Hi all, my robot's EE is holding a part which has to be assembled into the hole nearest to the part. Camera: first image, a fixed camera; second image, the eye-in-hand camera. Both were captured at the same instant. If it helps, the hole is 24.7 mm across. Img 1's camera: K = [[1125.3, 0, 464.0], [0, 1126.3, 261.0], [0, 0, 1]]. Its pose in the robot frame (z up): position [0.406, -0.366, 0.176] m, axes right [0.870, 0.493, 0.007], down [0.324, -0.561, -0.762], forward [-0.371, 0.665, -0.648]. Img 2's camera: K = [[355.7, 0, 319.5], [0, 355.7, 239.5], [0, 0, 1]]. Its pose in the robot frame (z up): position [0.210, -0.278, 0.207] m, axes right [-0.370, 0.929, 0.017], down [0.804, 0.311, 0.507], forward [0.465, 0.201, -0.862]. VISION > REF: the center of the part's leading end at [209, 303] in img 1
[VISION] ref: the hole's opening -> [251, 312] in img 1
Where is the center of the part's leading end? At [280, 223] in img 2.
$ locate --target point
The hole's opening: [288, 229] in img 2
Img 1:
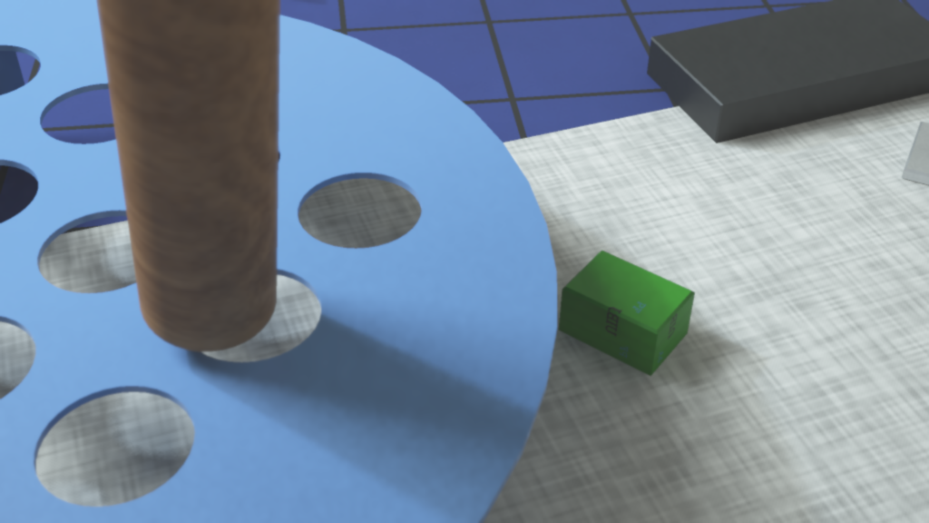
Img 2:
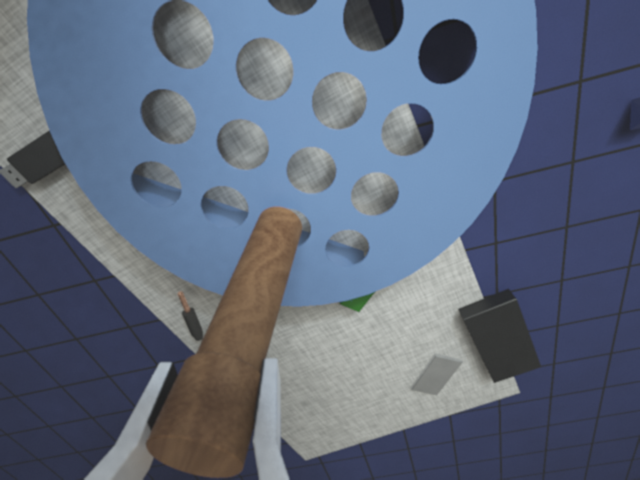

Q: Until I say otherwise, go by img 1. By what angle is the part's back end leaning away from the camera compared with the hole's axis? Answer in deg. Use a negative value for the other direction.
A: -11

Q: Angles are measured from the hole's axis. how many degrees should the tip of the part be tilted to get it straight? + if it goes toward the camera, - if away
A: +11°
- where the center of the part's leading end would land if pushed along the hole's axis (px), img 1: [212, 321]
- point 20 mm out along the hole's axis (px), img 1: [237, 224]
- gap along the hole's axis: 4 mm

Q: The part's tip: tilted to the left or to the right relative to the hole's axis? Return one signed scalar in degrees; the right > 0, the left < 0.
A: -4
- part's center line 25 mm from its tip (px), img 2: [269, 254]

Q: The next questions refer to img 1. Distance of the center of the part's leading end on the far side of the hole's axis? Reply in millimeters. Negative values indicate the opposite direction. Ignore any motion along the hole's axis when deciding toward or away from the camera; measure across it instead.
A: -1
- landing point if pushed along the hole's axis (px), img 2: [281, 219]
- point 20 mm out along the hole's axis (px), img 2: [285, 248]
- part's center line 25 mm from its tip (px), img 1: [203, 207]
